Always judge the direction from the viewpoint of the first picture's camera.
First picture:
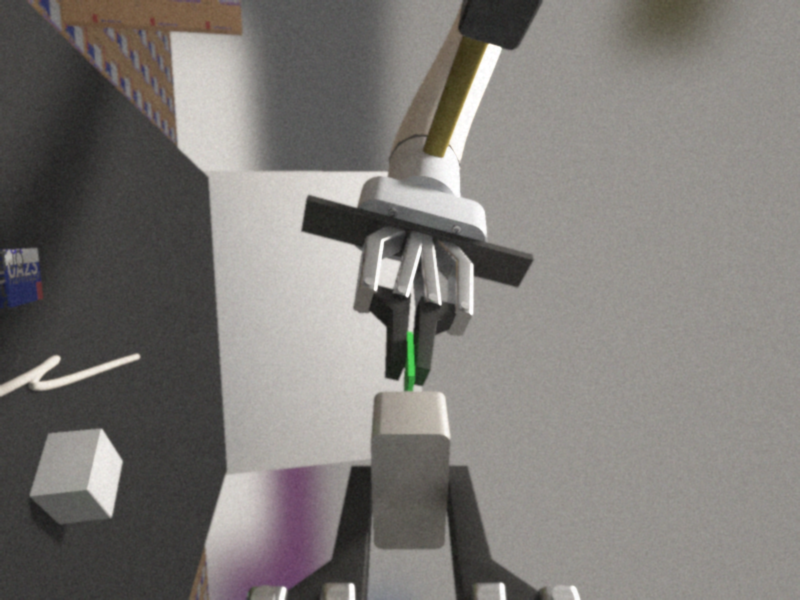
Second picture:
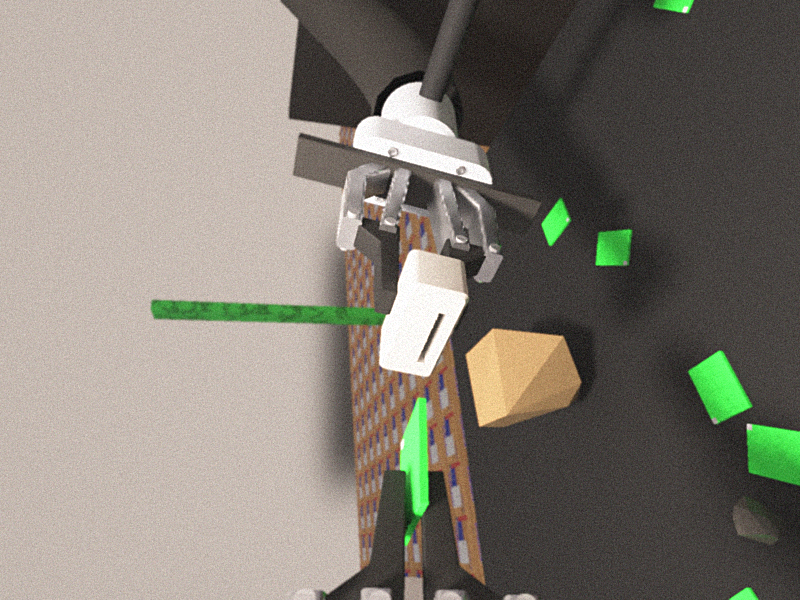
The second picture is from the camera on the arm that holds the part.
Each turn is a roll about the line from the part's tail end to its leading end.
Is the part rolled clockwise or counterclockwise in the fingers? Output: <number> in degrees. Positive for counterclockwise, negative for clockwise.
12
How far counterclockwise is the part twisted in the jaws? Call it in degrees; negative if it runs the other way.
12
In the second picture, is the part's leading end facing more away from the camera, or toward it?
away
